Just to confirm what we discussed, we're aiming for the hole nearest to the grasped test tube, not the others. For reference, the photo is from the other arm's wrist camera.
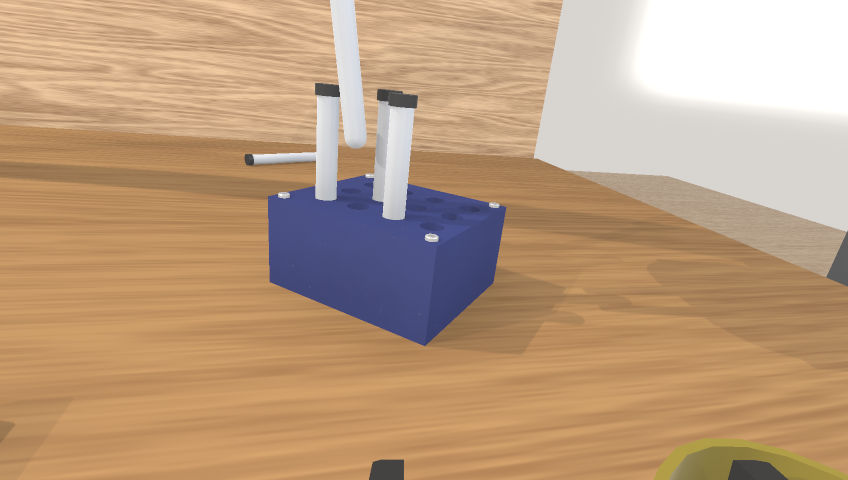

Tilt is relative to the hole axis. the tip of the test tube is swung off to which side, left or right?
right
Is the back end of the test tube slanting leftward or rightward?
It slants leftward.
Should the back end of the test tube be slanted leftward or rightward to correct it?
It should be slanted rightward.
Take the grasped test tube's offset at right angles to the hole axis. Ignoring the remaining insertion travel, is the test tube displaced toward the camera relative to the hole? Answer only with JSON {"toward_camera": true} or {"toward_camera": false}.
{"toward_camera": false}
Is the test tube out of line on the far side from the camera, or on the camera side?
On the far side from the camera, 4.2 mm.
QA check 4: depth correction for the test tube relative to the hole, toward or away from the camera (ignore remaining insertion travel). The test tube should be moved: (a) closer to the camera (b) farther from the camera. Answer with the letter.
a
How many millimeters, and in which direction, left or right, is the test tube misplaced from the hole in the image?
2.2 mm, left
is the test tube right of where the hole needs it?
no
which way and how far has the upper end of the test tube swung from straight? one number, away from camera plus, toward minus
+5°
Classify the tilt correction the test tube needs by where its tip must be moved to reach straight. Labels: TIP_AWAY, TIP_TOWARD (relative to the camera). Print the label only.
TIP_AWAY
